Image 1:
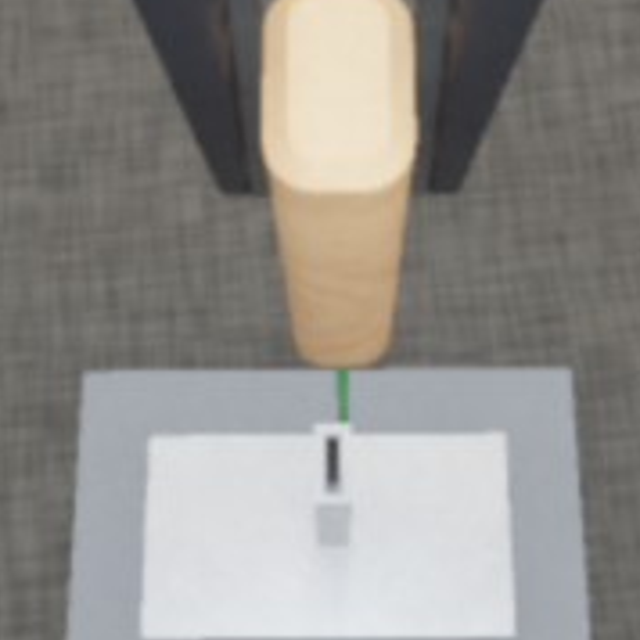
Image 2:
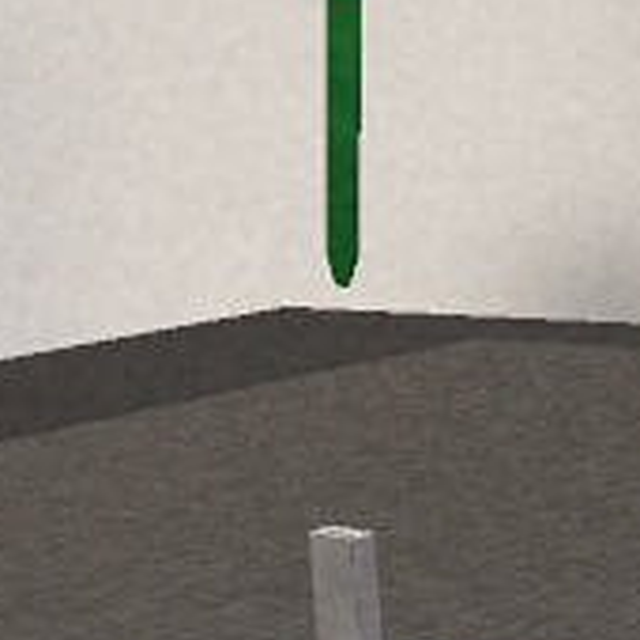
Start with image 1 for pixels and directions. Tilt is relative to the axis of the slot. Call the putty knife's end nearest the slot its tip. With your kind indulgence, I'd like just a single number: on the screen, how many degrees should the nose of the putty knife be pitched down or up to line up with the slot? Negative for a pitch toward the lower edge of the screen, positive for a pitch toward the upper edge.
-6.8°
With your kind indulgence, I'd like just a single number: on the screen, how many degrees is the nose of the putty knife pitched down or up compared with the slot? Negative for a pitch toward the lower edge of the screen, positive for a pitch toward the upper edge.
+6.8°
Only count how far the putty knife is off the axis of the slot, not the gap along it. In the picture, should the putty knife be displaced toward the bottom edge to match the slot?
No
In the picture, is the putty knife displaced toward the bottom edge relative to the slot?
Yes
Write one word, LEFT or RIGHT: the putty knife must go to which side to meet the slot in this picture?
LEFT
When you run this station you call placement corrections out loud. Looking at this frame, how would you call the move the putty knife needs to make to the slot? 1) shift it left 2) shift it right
1
